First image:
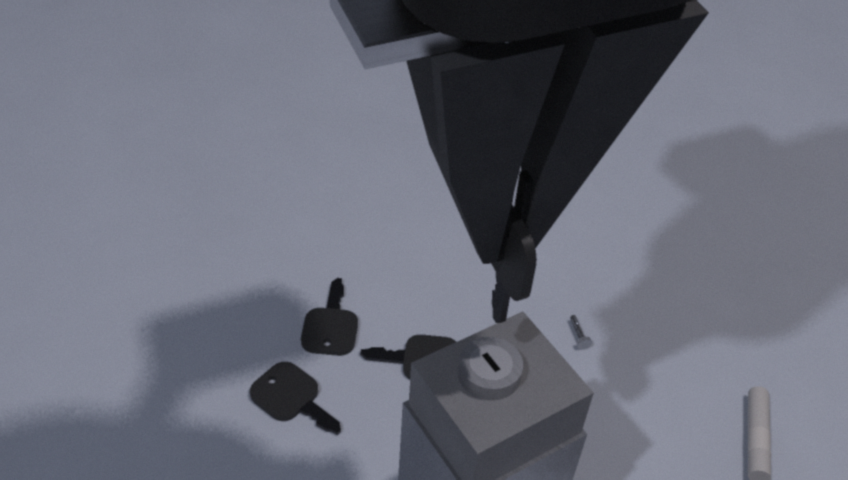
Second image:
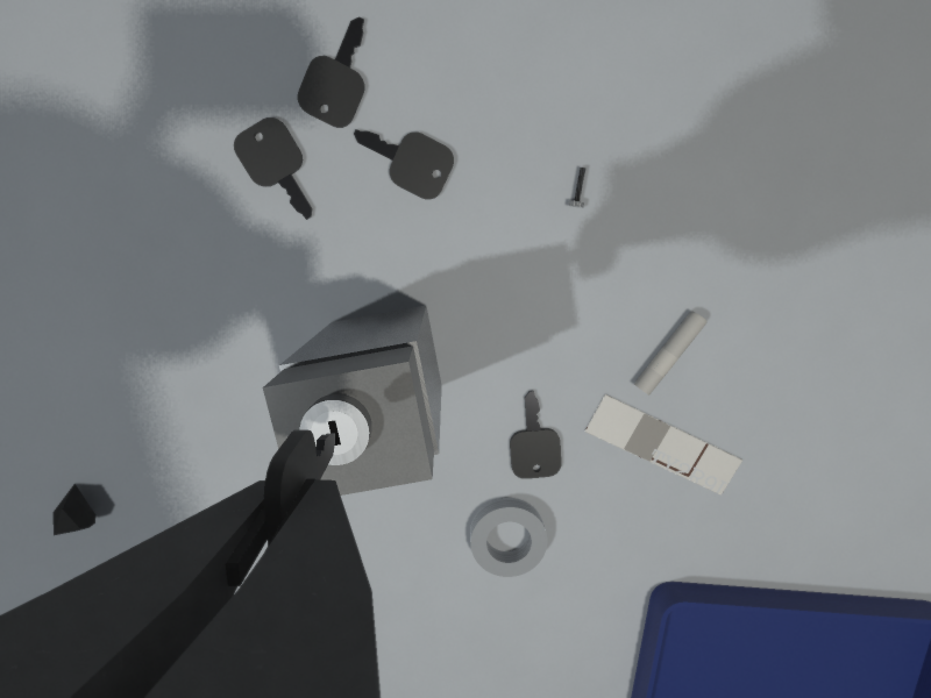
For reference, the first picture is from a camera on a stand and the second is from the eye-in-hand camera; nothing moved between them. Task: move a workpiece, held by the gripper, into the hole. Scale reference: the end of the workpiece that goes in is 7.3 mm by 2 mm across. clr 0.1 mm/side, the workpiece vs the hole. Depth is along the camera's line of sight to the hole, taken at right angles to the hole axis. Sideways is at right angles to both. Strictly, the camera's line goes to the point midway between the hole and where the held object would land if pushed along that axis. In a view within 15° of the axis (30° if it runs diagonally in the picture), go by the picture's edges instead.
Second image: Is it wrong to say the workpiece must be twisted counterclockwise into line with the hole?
No

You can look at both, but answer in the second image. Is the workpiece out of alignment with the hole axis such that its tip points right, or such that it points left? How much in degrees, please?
0°

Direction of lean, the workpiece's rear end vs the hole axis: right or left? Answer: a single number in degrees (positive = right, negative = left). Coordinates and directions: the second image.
0

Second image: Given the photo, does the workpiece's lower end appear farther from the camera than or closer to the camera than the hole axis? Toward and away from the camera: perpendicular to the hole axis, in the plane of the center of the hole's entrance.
closer

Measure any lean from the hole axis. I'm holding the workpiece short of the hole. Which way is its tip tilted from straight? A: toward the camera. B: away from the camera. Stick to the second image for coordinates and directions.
A

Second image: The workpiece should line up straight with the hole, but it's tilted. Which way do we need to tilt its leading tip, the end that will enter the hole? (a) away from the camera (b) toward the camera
a

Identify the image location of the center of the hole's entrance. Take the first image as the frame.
x=491, y=362

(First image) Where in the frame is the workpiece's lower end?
x=496, y=319

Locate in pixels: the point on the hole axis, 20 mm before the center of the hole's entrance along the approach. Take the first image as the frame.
x=498, y=320

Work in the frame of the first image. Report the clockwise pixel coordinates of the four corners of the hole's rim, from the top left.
x=481, y=355, x=487, y=352, x=501, y=369, x=495, y=372

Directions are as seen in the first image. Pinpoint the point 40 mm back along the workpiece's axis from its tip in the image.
x=511, y=229

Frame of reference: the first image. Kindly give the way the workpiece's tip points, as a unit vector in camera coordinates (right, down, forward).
[-0.04, 0.66, 0.75]

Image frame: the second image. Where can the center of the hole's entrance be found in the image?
x=334, y=433

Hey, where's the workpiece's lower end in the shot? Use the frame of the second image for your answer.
x=331, y=436

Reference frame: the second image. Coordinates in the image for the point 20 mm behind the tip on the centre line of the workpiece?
x=311, y=472

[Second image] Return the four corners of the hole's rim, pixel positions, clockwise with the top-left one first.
x=327, y=421, x=335, y=420, x=341, y=444, x=333, y=445

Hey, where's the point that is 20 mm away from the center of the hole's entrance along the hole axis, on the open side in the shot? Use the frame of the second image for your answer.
x=319, y=461

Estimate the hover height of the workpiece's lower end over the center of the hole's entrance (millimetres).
14.9 mm

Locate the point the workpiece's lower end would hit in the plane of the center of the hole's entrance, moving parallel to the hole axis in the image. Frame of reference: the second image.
x=341, y=418

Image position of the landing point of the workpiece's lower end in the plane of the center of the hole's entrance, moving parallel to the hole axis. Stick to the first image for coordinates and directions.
x=491, y=349
